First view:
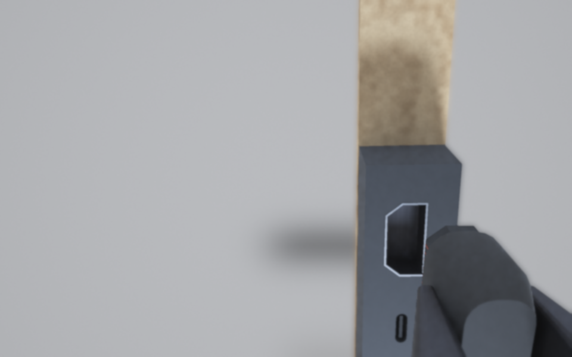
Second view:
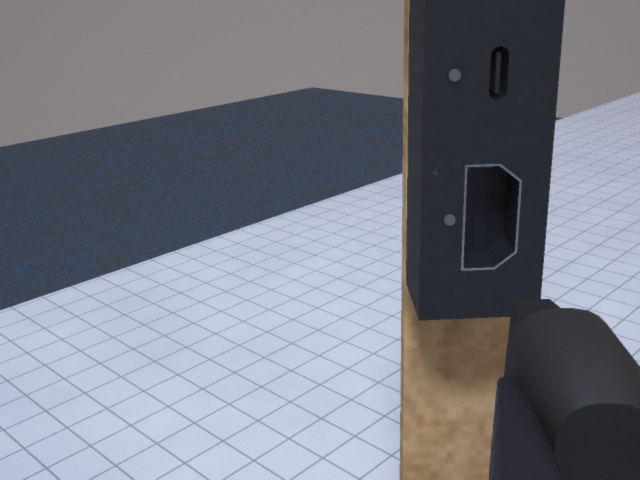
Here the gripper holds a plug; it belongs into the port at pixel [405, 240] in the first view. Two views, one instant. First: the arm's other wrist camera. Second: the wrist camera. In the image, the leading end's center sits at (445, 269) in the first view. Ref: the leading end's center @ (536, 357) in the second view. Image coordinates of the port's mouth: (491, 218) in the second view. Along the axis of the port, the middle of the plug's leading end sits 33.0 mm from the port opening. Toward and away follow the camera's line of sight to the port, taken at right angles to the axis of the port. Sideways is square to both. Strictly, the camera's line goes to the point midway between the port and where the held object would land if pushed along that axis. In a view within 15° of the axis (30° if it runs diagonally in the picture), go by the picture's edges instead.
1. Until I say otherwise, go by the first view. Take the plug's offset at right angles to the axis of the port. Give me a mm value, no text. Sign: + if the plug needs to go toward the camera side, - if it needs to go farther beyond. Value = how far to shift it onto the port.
-8.1
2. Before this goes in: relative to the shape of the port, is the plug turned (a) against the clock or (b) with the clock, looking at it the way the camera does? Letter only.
b
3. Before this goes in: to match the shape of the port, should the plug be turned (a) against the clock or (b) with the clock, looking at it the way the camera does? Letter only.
a
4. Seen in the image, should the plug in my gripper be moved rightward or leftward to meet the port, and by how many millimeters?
Leftward, 5.1 mm
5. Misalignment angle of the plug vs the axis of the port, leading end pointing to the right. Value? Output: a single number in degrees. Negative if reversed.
-2
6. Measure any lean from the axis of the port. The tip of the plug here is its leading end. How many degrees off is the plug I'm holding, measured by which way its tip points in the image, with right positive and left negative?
-2°
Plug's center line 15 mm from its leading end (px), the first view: (471, 314)
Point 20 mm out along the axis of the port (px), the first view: (421, 280)
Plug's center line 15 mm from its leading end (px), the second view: (568, 418)
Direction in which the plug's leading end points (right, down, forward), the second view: [0.01, -0.35, 0.94]
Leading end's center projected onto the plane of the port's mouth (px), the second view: (481, 267)
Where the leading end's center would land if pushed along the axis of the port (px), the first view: (412, 205)
